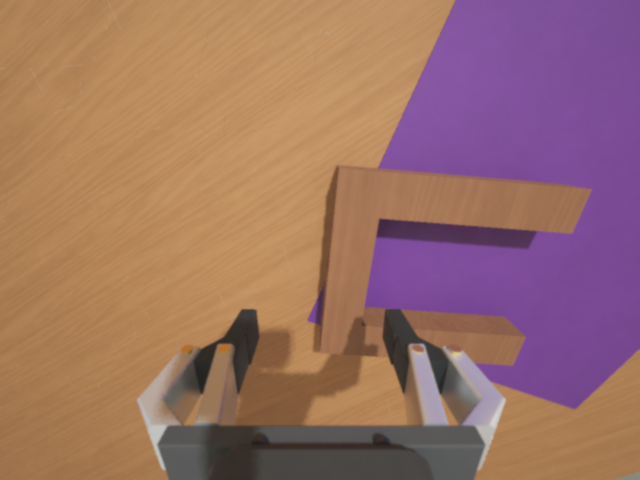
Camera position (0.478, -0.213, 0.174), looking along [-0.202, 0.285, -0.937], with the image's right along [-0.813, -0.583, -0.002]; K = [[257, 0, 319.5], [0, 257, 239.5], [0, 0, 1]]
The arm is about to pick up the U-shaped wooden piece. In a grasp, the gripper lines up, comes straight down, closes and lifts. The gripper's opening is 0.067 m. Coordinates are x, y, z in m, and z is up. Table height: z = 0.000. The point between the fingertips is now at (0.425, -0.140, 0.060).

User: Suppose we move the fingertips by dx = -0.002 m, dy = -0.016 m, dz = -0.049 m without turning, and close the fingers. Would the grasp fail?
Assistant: No

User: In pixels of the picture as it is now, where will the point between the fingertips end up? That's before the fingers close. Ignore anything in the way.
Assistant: (336, 264)
